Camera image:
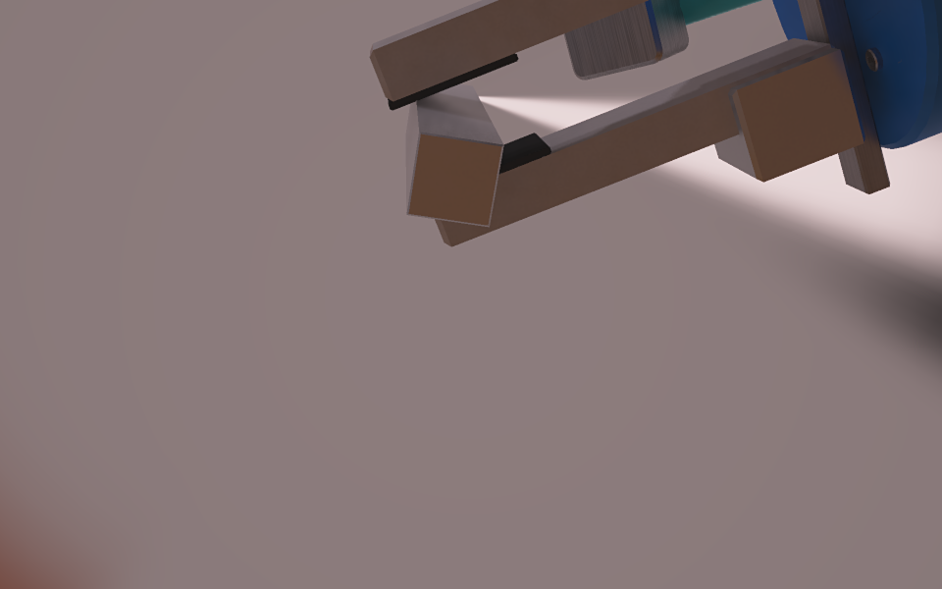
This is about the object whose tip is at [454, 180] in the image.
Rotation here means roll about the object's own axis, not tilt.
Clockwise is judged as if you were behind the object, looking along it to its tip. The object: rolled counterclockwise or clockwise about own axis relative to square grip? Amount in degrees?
Counterclockwise, 30 degrees
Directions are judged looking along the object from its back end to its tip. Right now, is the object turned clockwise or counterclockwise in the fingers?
Counterclockwise
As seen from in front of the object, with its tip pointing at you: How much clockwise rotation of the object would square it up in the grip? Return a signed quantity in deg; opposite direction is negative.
-30
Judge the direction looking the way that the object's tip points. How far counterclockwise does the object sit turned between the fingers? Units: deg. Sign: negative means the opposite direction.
+30
